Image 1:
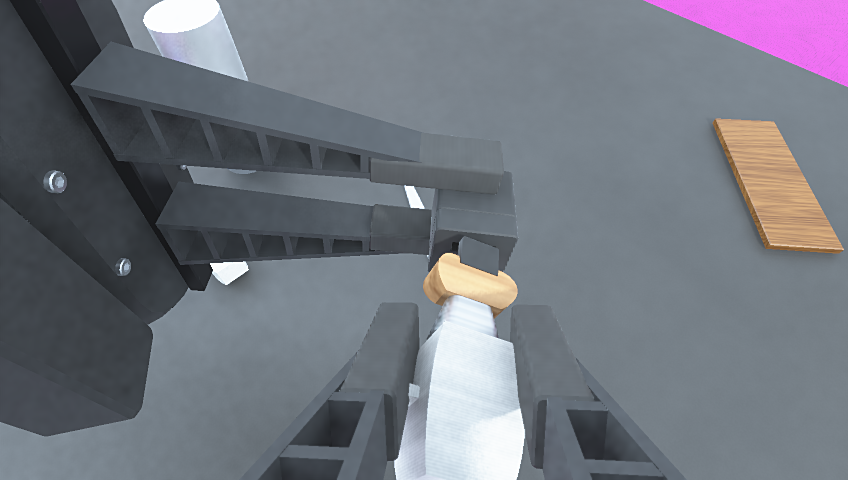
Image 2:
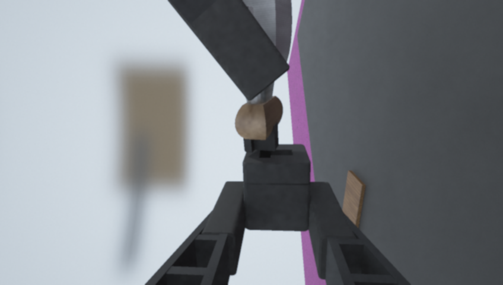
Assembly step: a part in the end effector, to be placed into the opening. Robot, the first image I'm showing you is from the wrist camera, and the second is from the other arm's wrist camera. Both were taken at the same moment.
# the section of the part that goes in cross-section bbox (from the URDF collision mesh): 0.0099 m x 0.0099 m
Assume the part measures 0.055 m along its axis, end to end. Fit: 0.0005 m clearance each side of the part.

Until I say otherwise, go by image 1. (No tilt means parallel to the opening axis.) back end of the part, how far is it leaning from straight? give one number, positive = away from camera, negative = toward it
-3°
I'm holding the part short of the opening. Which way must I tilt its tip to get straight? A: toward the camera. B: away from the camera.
A
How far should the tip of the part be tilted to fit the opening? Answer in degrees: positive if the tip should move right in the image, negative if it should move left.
-4°
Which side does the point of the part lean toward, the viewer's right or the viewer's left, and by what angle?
The viewer's right, 4°
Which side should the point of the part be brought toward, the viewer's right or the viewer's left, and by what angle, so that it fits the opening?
The viewer's left, 4°
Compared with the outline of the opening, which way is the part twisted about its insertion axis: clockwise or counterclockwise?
It's twisted clockwise.
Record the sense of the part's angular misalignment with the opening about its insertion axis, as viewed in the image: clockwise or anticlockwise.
clockwise
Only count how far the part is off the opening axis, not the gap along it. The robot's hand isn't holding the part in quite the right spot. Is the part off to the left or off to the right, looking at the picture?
It's off to the right.
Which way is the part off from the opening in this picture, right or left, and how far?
Right, 0.7 mm
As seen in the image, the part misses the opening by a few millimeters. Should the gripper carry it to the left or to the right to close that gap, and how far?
To the left, 0.7 mm
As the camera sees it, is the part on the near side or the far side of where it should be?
the near side
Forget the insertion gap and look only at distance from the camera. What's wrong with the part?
Too close to the camera.
